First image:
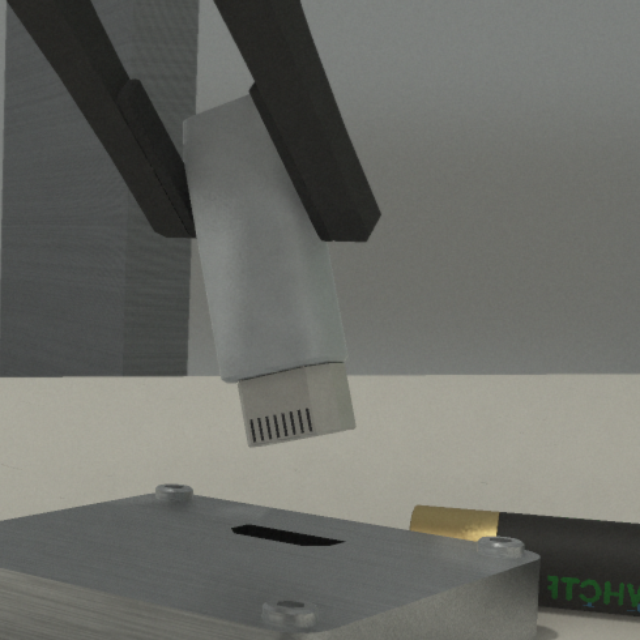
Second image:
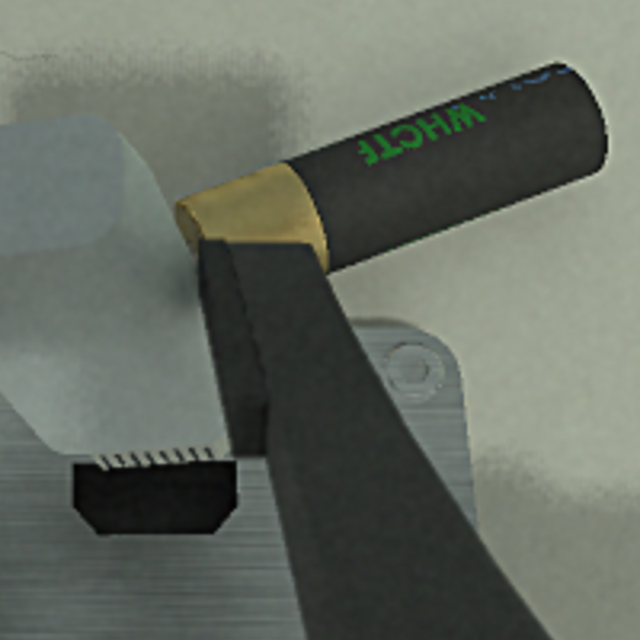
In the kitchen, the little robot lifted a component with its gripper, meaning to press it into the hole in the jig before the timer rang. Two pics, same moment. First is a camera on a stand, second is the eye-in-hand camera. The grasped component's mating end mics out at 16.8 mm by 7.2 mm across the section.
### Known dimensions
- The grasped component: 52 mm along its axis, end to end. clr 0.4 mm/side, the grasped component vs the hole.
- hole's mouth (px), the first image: [282, 536]
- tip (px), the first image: [296, 439]
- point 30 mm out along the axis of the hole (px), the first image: [289, 337]
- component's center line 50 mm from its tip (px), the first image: [240, 121]
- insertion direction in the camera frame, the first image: [-0.02, 1.00, 0.08]
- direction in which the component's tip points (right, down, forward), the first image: [0.15, 0.98, -0.13]
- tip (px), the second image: [161, 429]
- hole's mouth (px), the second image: [154, 498]
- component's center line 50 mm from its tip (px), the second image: [11, 201]
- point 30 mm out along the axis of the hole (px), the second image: [172, 407]
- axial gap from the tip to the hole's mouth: 14 mm
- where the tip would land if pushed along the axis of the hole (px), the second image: [154, 470]
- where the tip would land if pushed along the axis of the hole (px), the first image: [292, 533]
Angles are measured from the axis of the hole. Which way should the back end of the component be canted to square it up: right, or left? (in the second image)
It should be canted right.
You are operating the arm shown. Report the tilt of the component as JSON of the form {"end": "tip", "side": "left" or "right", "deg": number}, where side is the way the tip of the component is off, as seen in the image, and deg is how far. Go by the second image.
{"end": "tip", "side": "right", "deg": 15}
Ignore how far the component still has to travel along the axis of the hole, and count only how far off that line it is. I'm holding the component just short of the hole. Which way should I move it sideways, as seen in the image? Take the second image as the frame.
Right.
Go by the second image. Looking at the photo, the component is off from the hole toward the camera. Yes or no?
No
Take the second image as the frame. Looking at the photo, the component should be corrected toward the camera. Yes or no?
Yes
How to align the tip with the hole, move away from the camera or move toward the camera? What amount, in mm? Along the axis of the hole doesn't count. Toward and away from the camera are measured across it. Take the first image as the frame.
toward, 3 mm
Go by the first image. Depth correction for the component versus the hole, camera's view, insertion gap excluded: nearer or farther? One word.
nearer
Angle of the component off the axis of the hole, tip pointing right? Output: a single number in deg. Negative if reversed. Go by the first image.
12
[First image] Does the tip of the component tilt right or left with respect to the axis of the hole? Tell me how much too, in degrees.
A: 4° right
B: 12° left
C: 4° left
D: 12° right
D
